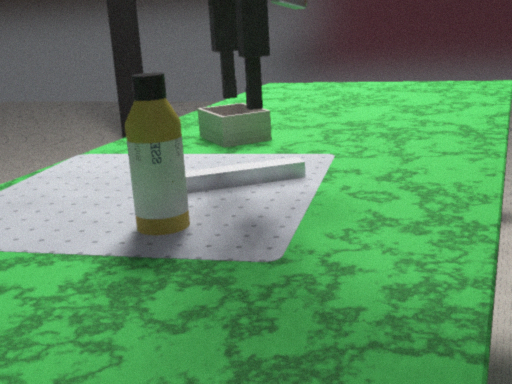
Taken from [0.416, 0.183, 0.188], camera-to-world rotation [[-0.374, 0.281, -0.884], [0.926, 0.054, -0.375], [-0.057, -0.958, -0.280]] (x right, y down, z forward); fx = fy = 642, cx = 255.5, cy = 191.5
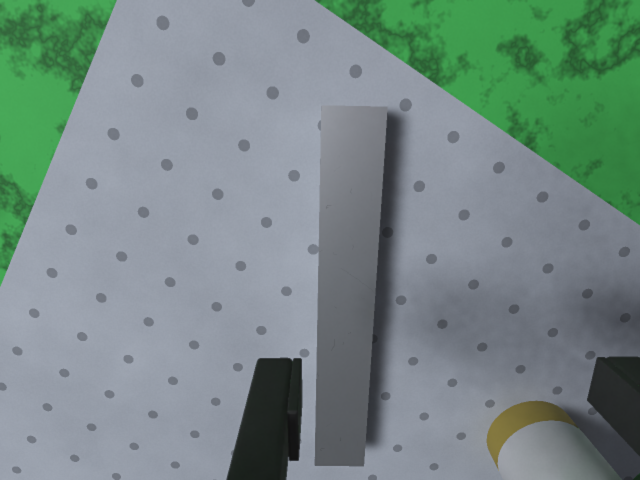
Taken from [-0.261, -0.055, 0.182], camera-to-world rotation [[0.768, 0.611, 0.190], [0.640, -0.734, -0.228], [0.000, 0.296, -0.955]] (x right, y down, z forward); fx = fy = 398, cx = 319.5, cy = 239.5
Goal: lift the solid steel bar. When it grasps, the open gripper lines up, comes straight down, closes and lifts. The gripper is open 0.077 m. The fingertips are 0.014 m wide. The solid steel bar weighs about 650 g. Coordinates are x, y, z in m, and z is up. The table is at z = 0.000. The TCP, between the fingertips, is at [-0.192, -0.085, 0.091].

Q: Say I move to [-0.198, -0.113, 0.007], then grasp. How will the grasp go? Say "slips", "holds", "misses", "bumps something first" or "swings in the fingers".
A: holds
